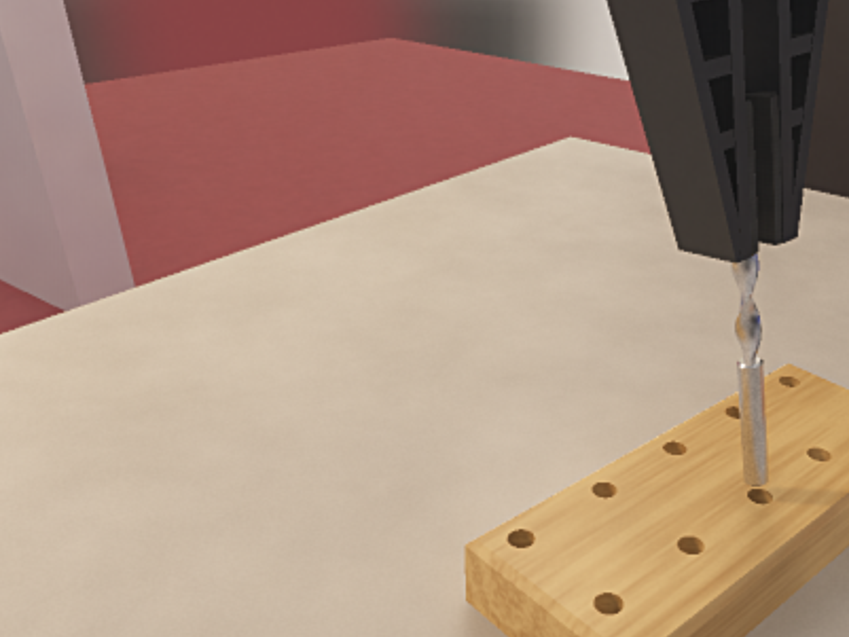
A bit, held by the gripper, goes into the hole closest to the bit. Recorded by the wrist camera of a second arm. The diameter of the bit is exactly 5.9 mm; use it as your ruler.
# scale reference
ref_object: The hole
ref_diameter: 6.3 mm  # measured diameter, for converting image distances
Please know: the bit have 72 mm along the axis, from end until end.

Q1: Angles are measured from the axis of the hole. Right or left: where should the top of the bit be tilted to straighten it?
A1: right

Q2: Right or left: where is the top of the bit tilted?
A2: left

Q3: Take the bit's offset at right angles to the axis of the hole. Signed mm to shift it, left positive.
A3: -2 mm

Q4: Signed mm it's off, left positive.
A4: 2 mm
